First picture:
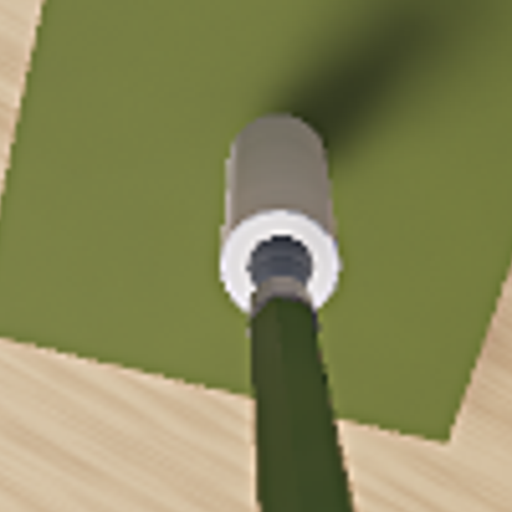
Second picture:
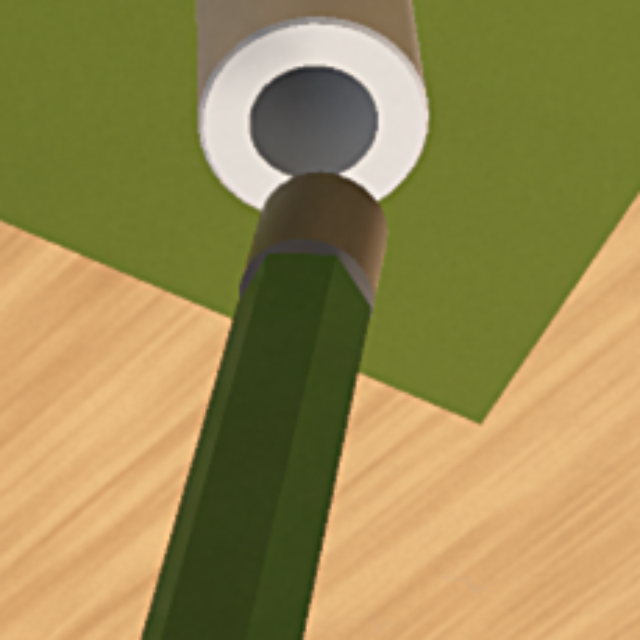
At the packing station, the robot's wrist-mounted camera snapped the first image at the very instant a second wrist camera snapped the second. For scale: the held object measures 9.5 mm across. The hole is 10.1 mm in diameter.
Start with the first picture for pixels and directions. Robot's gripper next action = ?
Swing the held object's tail end 9° away from the viewer, pivoting on its leading end. Then guide it straight in.
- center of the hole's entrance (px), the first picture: (280,266)
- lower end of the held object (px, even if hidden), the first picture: (281,307)
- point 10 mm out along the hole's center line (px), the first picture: (281,292)
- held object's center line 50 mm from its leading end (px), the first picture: (295,417)
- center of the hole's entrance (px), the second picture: (313,123)
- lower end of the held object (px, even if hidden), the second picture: (324,223)
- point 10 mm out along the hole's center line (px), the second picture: (318,187)
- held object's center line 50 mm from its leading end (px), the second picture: (228,613)
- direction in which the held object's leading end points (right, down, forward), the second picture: [0.16, -0.52, 0.84]
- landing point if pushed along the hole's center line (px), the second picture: (315,124)
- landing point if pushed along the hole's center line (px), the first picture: (280,268)

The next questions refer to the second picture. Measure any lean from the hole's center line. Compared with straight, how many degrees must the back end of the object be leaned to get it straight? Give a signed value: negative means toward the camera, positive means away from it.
+4°

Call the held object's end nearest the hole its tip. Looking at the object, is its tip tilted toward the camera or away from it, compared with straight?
away
